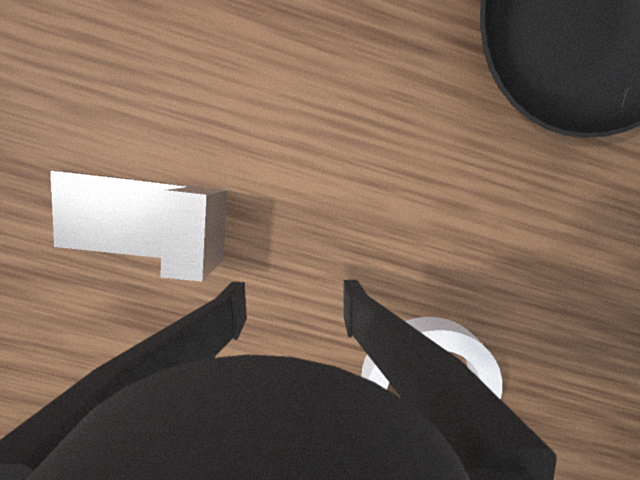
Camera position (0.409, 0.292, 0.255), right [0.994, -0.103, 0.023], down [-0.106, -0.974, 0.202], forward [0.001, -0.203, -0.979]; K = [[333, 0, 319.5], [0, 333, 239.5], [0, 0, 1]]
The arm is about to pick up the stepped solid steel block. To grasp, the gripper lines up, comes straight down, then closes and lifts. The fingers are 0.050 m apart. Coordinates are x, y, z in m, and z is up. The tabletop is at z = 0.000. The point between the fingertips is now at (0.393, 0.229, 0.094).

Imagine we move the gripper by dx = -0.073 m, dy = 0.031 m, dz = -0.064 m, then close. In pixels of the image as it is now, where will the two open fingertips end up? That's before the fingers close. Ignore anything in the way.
(151, 233) and (225, 232)

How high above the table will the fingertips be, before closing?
0.029 m

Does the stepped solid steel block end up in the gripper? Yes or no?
Yes
